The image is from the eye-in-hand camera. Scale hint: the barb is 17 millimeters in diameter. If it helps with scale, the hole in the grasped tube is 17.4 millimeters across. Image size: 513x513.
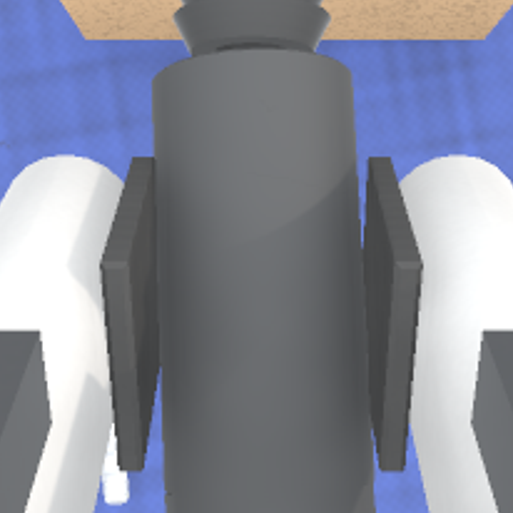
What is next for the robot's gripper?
Swing the grasped tube's tail end 2° left and 4° away from the camera, pivoting on its leading end. Then guide it straight on.
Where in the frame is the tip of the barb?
[251, 53]
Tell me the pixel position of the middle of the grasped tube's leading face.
[251, 81]
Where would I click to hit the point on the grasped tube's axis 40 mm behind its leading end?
[268, 459]
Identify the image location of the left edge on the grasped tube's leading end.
[151, 85]
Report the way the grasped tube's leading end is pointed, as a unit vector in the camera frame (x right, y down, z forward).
[-0.04, -0.99, 0.12]
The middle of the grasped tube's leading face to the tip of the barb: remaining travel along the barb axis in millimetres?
3 mm
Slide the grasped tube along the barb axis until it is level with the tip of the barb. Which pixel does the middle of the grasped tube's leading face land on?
[251, 53]
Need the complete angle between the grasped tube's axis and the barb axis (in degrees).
5°
